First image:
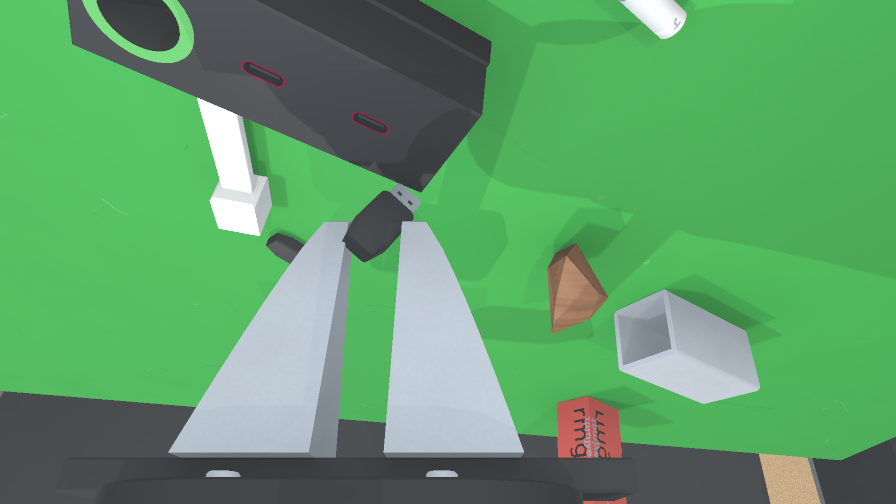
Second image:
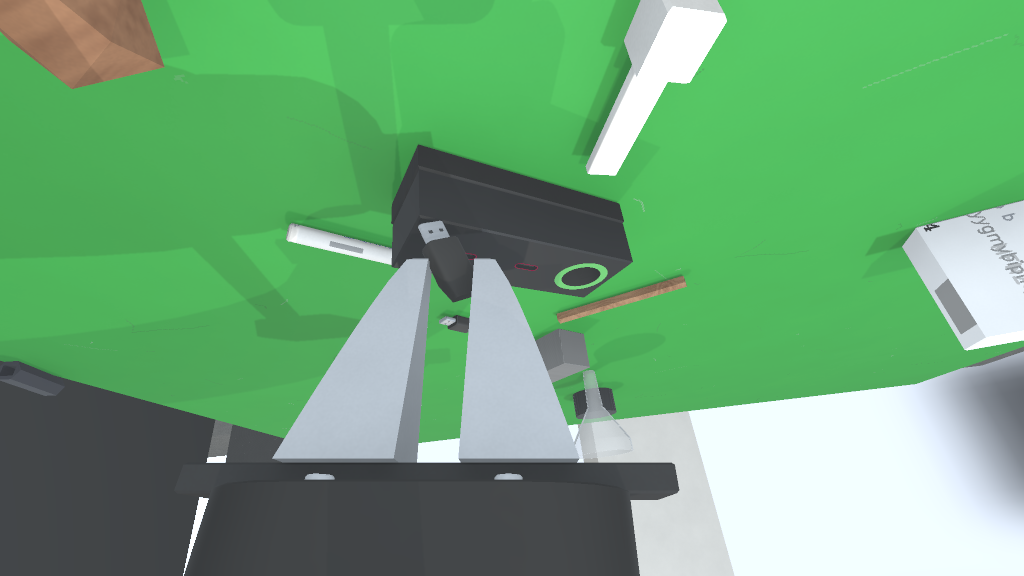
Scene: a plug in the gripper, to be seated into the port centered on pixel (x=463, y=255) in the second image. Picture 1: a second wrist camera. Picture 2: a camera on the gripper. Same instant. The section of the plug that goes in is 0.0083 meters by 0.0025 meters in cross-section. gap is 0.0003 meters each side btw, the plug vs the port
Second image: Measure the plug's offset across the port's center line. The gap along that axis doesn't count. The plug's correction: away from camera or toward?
Away from the camera.
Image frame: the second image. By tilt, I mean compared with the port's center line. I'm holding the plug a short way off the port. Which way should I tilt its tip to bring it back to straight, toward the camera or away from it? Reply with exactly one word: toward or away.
away
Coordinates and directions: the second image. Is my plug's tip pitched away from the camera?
No.
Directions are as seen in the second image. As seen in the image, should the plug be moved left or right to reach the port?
Right
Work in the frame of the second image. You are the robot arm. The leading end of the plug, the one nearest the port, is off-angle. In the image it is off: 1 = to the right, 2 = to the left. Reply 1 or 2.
2
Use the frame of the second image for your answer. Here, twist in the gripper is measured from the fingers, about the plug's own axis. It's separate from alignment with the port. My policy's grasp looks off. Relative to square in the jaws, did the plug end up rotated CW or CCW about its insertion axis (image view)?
CW
